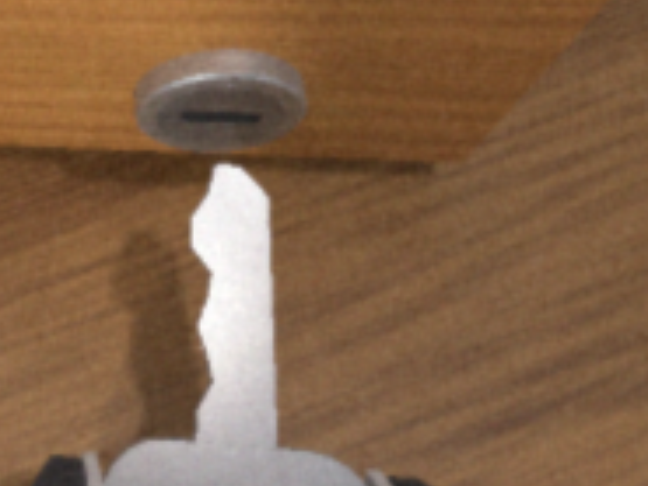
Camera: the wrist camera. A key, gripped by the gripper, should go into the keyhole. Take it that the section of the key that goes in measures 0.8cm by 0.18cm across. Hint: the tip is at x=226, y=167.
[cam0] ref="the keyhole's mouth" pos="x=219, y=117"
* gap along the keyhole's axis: 0.0067 m
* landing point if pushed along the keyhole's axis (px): x=218, y=112
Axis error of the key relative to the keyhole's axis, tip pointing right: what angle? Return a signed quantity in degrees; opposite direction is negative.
6
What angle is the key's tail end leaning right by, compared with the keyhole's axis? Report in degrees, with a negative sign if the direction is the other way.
-6
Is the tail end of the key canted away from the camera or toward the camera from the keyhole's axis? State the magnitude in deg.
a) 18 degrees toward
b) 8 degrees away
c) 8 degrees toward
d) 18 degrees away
d
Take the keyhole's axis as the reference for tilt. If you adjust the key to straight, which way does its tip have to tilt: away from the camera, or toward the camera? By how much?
Away from the camera, 18 degrees
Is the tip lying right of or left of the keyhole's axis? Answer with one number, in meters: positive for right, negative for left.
0.0000
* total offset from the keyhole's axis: 0.0011 m
